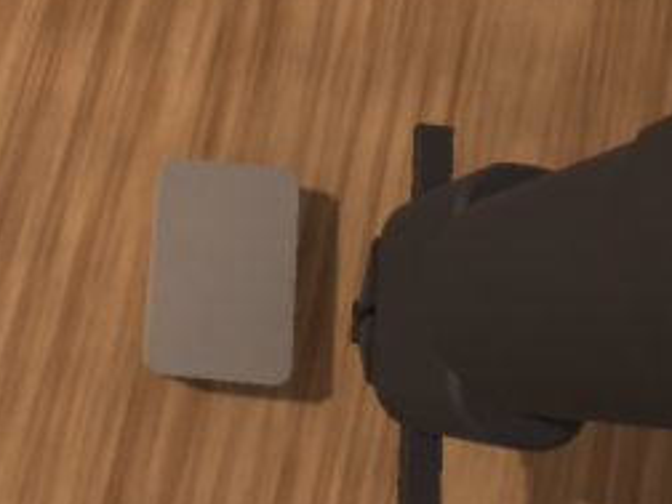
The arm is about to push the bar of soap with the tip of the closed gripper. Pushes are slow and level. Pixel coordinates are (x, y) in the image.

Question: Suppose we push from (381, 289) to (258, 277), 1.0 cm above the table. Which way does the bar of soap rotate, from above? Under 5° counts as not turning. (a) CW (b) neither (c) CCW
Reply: b
